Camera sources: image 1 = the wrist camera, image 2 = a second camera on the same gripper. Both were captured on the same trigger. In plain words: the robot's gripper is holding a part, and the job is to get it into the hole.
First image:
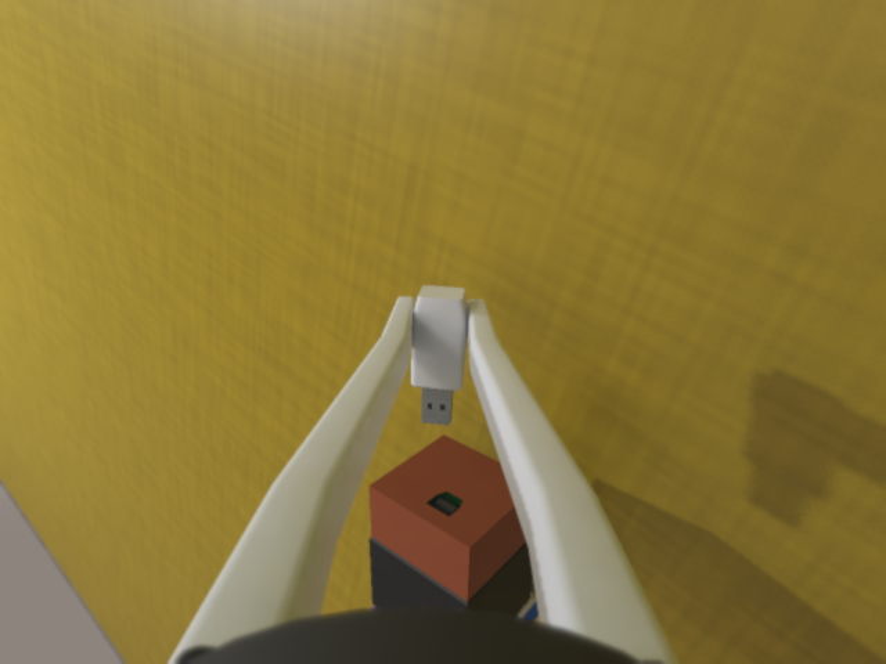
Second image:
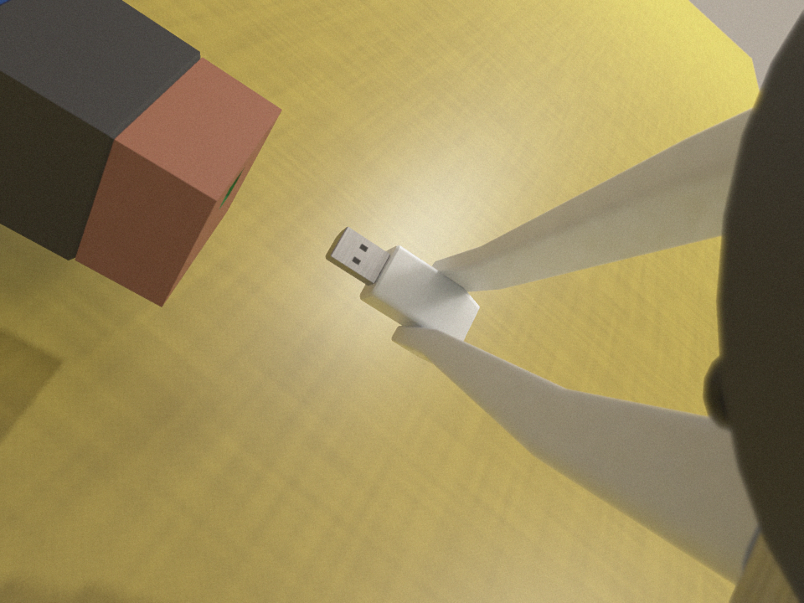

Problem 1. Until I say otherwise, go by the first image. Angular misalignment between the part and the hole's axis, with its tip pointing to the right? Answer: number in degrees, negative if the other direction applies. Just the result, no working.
-1
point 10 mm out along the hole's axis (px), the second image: (272, 215)
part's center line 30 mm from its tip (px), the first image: (440, 318)
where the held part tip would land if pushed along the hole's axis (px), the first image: (436, 488)
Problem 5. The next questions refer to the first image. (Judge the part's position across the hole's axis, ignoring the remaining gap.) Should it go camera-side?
Yes.
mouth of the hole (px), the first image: (446, 502)
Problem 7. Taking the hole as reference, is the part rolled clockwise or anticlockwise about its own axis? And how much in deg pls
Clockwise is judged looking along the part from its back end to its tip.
anticlockwise, 33°
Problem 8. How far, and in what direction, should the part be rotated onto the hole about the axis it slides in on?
33 degrees clockwise
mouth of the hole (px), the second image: (230, 190)
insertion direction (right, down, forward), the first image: [-0.02, 0.90, 0.43]
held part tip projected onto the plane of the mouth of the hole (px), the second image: (236, 183)
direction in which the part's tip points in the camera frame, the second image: [-0.82, -0.51, -0.26]
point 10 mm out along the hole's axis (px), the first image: (447, 474)
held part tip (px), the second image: (334, 243)
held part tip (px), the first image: (437, 417)
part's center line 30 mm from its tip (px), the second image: (439, 311)
